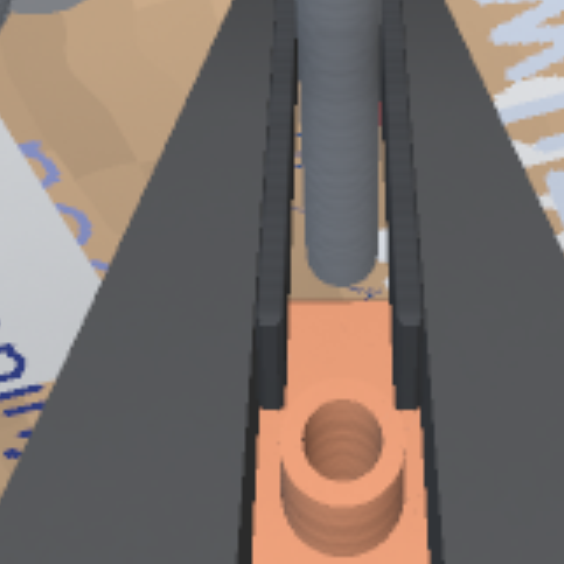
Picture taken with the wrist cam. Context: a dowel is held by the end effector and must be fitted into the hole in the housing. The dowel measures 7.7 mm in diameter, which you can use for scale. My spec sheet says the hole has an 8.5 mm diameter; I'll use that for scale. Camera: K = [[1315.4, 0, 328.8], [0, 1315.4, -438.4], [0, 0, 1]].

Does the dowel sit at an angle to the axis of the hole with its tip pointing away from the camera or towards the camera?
Away

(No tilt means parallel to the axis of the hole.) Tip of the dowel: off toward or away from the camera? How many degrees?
Away, 9°

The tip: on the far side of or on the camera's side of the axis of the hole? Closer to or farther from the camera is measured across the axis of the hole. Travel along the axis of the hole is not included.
Far side

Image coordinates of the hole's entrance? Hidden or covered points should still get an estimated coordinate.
[342, 439]

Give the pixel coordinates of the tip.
[341, 255]

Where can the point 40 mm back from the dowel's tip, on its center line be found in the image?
[338, 14]

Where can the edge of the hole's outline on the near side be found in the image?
[342, 481]

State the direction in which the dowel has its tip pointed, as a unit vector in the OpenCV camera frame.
[0.01, 0.84, 0.55]

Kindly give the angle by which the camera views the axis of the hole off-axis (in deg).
32°

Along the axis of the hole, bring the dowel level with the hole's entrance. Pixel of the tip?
[342, 348]

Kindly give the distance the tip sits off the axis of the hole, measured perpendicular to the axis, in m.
0.0100 m
